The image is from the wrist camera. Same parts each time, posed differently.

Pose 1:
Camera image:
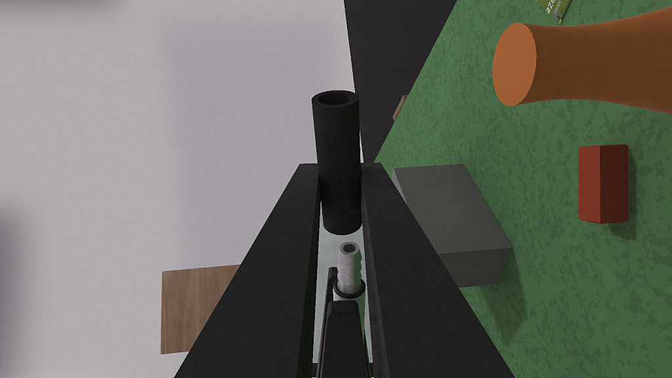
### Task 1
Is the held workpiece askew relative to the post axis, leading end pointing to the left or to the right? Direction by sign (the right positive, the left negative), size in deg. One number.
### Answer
2.3
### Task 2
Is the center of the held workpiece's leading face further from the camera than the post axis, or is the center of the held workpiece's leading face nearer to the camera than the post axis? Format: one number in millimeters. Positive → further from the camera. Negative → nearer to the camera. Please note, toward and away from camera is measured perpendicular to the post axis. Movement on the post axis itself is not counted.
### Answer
-1.0
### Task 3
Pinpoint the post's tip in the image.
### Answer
[349, 248]
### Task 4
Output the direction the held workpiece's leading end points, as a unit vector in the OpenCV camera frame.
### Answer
[0.06, 0.83, 0.55]

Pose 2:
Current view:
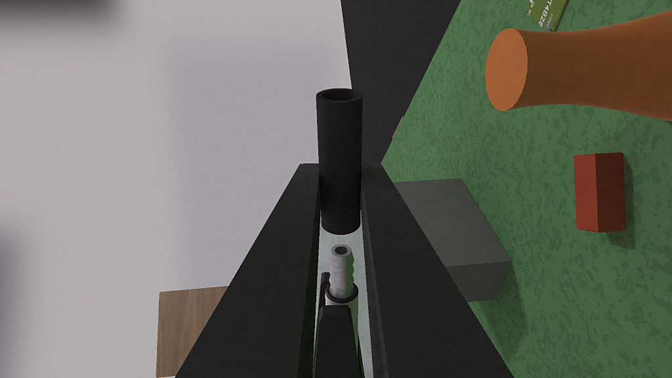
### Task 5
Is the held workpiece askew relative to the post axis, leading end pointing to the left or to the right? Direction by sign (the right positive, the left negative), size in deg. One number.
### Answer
0.0
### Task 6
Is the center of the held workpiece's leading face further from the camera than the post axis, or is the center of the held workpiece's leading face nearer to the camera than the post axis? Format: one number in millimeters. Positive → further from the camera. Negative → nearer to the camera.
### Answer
0.0
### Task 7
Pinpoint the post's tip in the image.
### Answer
[341, 250]
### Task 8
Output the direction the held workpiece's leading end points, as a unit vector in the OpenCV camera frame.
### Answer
[0.02, 0.86, 0.51]

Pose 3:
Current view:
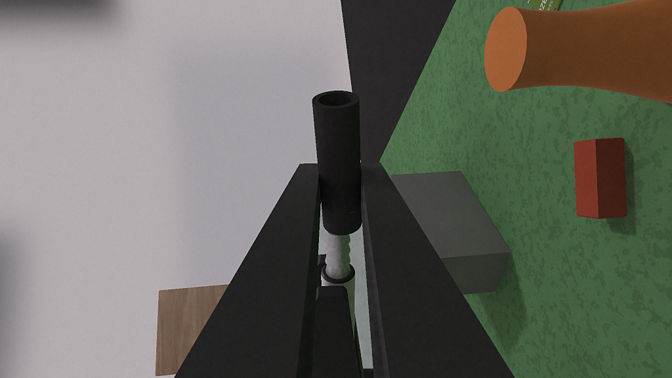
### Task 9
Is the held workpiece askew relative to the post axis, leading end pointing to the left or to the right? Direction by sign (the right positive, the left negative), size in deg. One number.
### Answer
2.0
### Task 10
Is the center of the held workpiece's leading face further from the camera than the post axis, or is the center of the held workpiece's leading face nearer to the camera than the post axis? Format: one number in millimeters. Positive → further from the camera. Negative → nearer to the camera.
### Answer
-0.7
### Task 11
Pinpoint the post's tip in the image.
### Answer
[337, 229]
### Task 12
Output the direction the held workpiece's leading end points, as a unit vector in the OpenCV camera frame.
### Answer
[0.05, 0.83, 0.56]

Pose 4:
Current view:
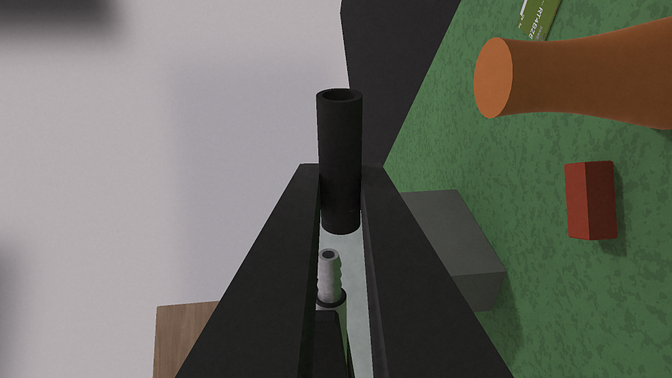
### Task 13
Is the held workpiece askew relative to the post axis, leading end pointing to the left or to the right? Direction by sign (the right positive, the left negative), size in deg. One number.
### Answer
0.1
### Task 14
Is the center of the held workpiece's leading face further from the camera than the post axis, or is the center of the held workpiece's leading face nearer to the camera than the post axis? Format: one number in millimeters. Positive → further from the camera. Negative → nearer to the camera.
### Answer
-0.1
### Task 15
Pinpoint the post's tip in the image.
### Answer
[328, 254]
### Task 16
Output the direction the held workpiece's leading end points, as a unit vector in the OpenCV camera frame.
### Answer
[0.02, 0.86, 0.51]

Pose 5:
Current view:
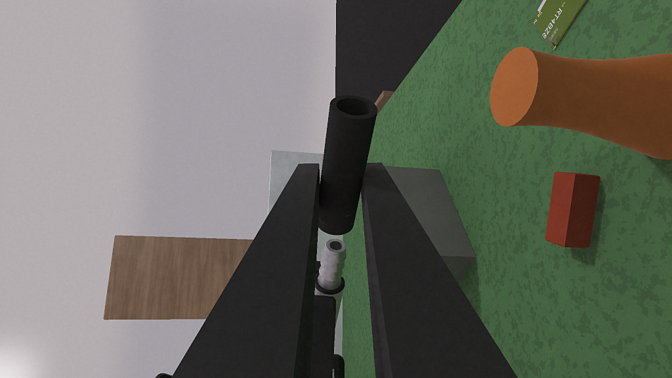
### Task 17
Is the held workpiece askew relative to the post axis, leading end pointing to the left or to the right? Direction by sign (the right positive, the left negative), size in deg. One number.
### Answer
0.5
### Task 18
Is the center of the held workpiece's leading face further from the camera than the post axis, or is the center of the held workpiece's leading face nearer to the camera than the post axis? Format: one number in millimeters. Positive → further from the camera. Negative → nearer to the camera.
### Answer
-0.8
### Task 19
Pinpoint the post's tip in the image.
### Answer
[335, 245]
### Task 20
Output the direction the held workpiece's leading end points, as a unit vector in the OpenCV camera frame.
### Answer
[-0.12, 0.76, 0.63]

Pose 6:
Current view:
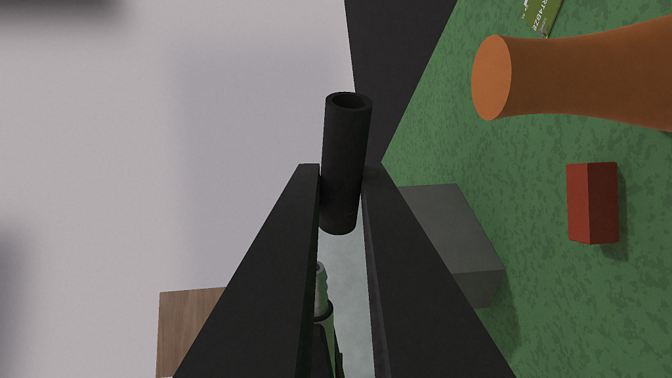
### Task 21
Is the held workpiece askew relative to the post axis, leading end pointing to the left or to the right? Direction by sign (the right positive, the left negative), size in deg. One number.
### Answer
-5.1
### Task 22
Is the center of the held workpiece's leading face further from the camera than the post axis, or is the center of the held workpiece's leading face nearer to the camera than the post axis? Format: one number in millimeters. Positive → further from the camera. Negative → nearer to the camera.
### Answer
7.5
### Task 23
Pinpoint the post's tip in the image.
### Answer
[313, 267]
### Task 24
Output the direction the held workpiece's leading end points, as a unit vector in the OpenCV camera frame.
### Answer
[-0.08, 0.81, 0.58]

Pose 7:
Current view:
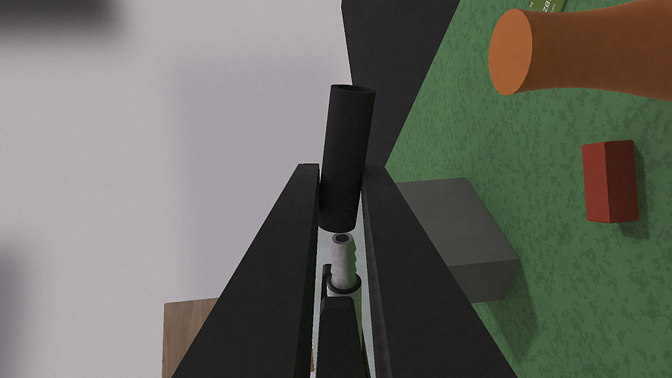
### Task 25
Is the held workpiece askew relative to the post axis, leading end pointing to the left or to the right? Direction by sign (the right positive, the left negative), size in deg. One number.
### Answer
-8.9
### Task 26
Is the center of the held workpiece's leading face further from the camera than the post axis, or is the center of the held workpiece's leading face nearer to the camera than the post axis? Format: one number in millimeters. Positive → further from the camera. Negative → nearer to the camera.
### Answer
0.6
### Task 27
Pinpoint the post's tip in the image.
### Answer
[342, 238]
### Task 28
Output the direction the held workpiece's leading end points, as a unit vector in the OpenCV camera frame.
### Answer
[-0.12, 0.92, 0.38]

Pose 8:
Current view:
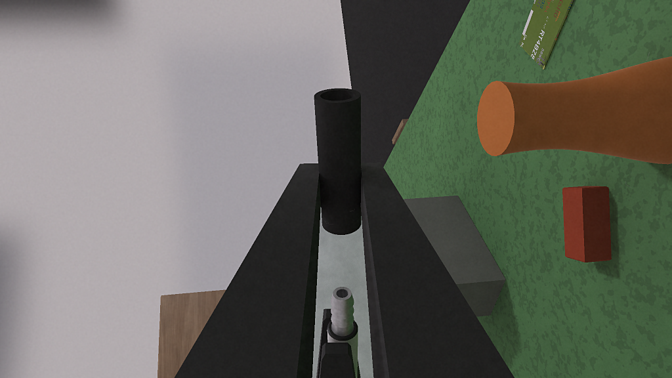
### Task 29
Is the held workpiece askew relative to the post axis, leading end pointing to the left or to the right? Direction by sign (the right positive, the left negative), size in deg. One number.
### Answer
1.1
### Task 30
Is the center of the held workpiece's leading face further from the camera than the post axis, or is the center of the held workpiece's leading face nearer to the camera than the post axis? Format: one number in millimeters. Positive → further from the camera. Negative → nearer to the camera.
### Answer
-1.3
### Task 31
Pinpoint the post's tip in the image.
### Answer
[342, 293]
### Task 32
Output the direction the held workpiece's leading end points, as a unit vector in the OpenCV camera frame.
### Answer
[0.03, 0.86, 0.51]
